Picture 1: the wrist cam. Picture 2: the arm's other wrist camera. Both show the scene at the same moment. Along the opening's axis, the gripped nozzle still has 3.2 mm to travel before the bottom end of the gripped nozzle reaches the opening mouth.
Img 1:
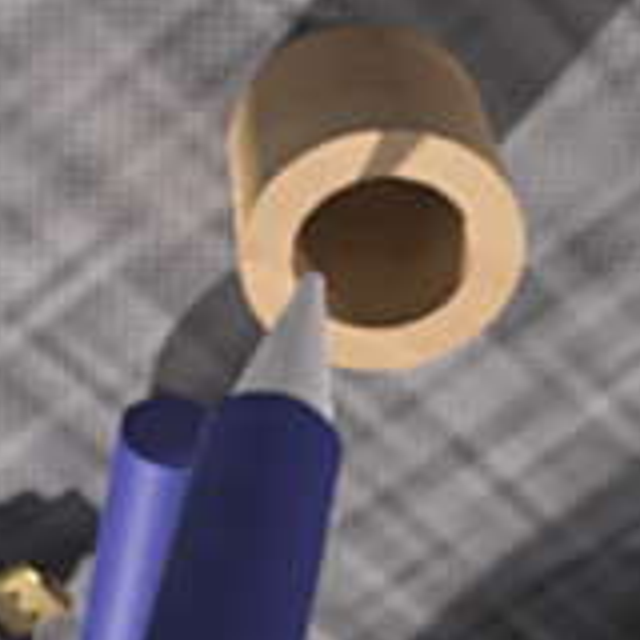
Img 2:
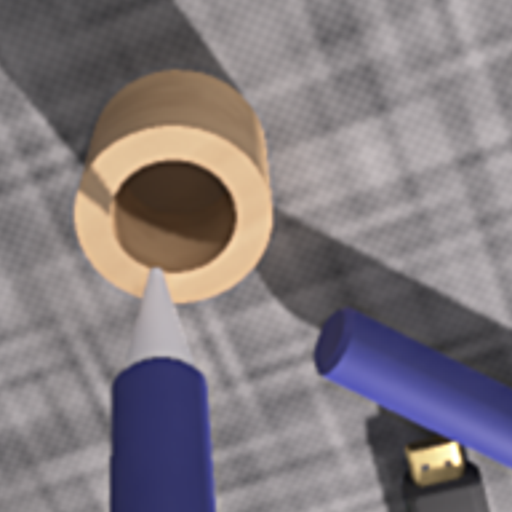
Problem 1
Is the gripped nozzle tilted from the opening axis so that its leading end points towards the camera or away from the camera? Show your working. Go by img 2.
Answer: If it were straight, the gripped nozzle would be seen about 31° from end-on
It's seen about 48° from end-on
Its rear end leans 48 - 31 = 17° away from the camera, so its leading end points towards the camera
Final answer: Towards
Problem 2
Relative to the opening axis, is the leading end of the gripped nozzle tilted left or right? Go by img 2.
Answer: Left
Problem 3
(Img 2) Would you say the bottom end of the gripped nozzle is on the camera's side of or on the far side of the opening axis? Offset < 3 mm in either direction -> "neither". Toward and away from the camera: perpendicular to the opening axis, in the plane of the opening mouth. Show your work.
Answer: Img 2: leading end at (155, 272), opening at (173, 217)
Img 1: leading end at (312, 279), opening at (382, 254)
Let g be the gap along the axis, d the offset away from img 2's camera, and s the offset to the right in img 2
s ≈ -1.6 mm
In img 2 it looks 6.9 mm out along the axis: 0.47 g + 0.88 d + 0.01 s = 6.9
In img 1 it looks 0.8 mm out along the axis: 0.59 g + 0.02 d + 0.81 s = 0.8
Solving: g = 3.3 mm, d = 6.1 mm
Final answer: Far side
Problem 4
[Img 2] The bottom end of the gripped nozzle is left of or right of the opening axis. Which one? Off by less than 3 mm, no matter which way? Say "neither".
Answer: neither
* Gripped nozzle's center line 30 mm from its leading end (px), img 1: (235, 595)
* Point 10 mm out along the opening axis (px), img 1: (398, 328)
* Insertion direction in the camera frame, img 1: [-0.06, -0.40, 0.92]
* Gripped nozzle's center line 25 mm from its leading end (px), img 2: (161, 454)
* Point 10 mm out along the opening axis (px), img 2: (170, 258)
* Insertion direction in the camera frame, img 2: [-0.01, -0.35, 0.94]
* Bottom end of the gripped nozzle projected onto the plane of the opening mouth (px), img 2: (157, 259)
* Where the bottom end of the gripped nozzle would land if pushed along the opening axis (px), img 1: (309, 256)
